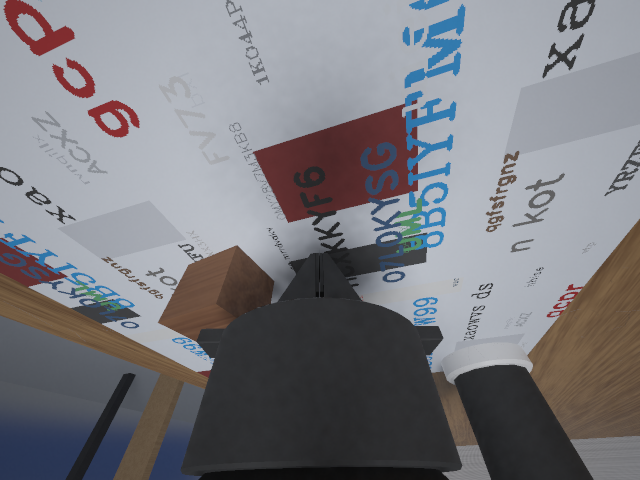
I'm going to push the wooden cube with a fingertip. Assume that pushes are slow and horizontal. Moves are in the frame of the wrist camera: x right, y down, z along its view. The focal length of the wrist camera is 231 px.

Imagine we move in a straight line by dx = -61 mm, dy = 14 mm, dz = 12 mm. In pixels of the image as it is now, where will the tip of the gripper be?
(225, 275)

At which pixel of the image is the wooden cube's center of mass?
(224, 298)

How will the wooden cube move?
It slides, and turns counterclockwise by about 45° (seen from above).

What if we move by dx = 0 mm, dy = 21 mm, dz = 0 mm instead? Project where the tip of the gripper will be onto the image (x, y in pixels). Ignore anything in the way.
(319, 290)
